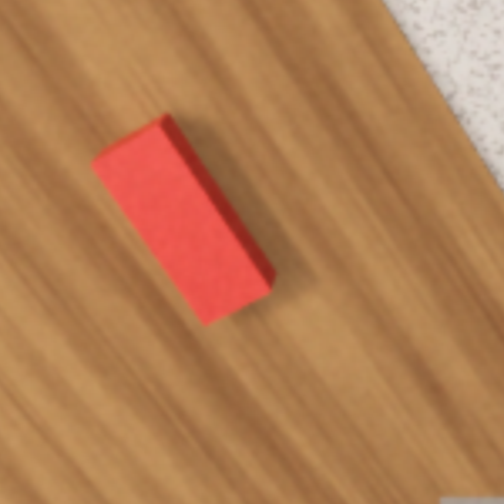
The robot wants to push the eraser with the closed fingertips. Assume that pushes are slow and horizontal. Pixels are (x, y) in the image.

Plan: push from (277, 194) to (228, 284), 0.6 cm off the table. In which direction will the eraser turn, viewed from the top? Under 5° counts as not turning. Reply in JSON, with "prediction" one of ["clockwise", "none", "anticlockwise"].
{"prediction": "clockwise"}
